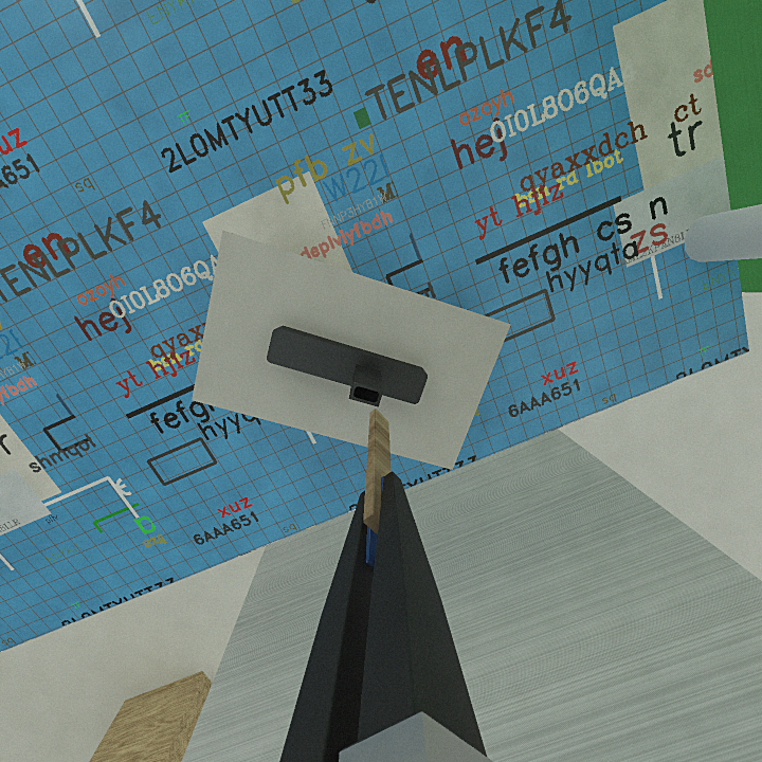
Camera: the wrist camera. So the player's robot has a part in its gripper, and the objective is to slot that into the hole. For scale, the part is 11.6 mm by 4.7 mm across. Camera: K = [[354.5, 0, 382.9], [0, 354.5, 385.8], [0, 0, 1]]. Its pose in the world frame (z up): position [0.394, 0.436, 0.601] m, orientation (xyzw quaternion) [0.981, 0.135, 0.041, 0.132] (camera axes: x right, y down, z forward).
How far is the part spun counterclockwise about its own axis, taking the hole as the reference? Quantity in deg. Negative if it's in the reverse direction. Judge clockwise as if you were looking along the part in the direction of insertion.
-32

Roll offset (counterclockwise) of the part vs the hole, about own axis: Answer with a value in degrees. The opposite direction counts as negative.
-32

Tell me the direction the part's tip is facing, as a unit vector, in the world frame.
[0.00, 0.11, -0.99]

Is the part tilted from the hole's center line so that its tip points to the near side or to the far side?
Near side

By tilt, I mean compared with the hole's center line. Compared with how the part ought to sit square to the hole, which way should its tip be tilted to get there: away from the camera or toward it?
Away from the camera

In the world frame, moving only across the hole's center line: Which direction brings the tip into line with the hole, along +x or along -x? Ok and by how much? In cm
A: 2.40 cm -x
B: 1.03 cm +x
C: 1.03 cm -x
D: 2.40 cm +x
C

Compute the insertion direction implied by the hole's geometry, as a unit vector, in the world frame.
[0.00, 0.00, -1.00]

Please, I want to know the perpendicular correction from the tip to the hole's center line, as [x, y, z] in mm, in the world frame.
[-10.3, 10.7, 0.0]

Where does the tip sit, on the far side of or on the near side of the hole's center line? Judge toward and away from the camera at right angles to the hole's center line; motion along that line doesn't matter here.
Far side

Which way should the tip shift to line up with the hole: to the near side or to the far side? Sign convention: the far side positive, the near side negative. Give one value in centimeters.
-1.33

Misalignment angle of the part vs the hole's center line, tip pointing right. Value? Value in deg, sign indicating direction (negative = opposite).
2

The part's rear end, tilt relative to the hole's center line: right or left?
Left

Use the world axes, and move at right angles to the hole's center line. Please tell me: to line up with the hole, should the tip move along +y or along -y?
+y
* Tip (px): [379, 418]
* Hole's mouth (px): [366, 394]
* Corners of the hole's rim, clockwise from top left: [356, 386], [379, 392], [376, 403], [352, 396]
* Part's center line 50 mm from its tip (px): [379, 473]
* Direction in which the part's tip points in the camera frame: [-0.01, -0.37, 0.93]
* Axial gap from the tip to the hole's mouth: 0.07 cm
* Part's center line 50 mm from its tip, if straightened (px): [383, 461]
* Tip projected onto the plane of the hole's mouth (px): [379, 417]
